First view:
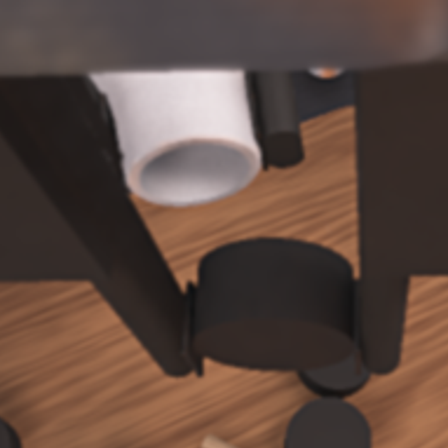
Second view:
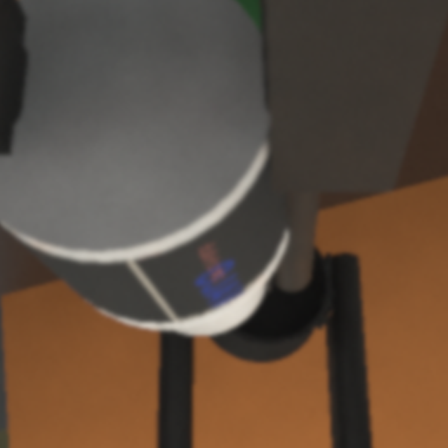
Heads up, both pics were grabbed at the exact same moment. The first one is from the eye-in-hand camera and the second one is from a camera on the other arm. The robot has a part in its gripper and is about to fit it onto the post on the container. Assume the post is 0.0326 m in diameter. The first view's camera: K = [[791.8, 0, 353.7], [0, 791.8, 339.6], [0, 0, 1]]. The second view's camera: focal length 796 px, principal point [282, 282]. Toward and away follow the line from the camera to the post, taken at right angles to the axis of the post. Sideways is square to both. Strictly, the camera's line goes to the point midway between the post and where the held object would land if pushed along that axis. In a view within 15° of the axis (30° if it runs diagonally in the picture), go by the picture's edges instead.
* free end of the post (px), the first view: [195, 174]
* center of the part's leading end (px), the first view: [276, 272]
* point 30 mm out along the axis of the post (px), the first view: [218, 287]
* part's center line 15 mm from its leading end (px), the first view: [274, 330]
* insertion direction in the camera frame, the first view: [-0.24, -0.93, 0.27]
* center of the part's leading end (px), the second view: [267, 280]
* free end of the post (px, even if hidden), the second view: [203, 272]
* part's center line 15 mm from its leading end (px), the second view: [260, 299]
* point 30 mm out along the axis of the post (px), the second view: [221, 305]
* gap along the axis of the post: 27.2 mm
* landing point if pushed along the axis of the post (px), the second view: [257, 248]
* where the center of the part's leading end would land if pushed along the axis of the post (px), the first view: [253, 173]
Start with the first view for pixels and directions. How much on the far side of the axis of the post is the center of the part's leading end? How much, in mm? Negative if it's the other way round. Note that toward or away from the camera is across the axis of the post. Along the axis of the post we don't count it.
5.1
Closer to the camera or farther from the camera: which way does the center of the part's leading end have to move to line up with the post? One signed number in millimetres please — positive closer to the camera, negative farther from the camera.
5.1
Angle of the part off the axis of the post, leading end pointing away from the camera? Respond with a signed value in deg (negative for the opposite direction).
3
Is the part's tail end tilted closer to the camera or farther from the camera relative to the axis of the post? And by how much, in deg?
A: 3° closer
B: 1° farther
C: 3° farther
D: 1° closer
A
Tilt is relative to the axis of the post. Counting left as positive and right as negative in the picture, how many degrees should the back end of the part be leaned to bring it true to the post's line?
-13°
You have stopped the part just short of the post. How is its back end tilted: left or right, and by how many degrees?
Left, 13°
